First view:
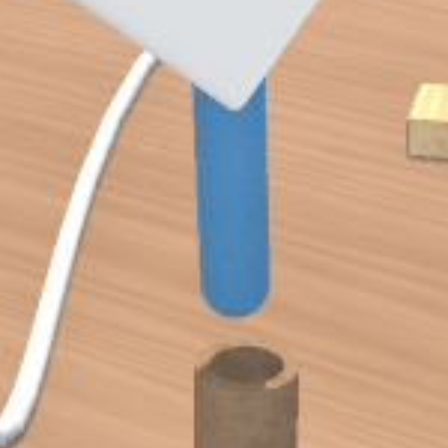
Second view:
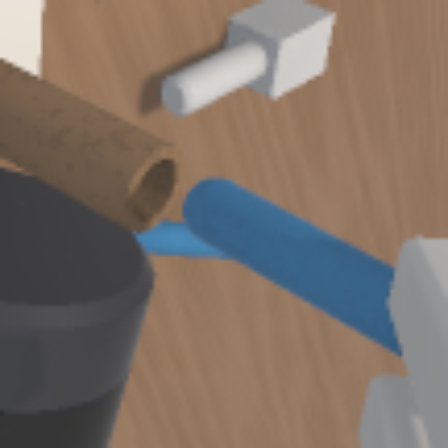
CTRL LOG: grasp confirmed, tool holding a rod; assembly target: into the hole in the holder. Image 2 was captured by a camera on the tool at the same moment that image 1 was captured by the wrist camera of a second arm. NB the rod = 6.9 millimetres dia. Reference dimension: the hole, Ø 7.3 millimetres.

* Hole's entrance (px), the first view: [246, 364]
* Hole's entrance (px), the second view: [155, 190]

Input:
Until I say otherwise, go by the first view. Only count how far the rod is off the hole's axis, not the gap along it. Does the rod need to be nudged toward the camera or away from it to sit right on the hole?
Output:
Toward it

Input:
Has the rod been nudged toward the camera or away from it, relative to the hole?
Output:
Away from it
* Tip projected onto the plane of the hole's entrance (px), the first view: [235, 357]
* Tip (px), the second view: [190, 196]
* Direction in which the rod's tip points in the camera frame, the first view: [0.03, 0.92, 0.40]
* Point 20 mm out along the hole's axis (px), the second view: [311, 274]
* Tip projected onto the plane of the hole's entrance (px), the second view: [154, 177]
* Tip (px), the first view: [236, 313]
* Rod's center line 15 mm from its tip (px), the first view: [231, 174]
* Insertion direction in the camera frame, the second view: [-0.70, -0.40, 0.59]
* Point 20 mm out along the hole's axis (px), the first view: [249, 178]

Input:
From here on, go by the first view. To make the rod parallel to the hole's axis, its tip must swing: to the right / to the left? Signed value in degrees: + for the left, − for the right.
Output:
2

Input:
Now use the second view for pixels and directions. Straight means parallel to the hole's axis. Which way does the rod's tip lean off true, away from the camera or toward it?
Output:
Away

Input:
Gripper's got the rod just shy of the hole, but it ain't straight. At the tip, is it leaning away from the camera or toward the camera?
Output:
Away
